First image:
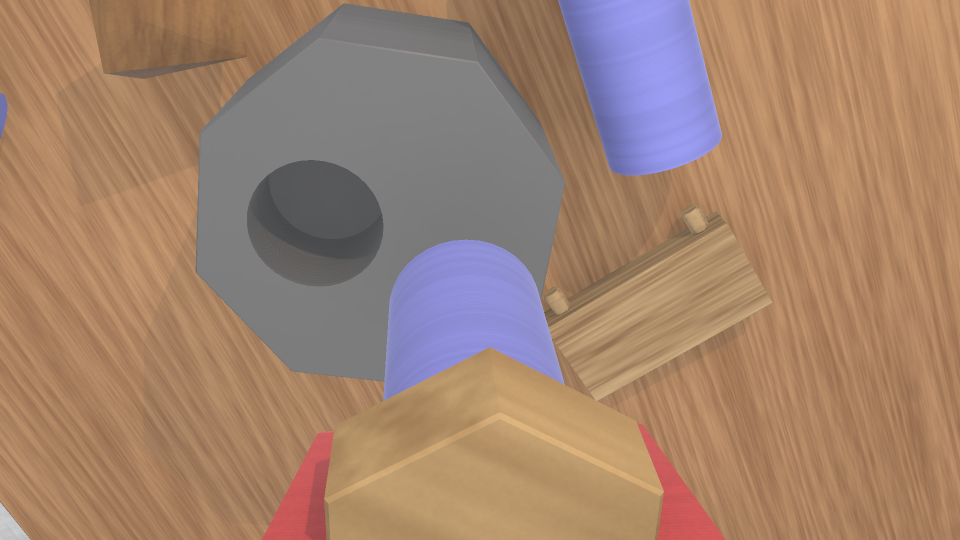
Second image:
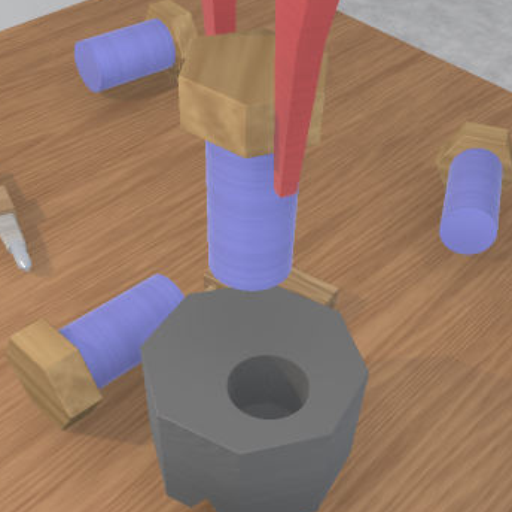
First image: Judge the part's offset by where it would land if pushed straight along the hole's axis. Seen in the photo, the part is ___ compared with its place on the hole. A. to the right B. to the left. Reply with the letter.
A
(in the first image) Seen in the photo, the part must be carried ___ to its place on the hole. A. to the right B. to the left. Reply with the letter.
B
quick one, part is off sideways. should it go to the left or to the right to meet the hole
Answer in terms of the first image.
to the left
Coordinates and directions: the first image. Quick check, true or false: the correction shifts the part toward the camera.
True
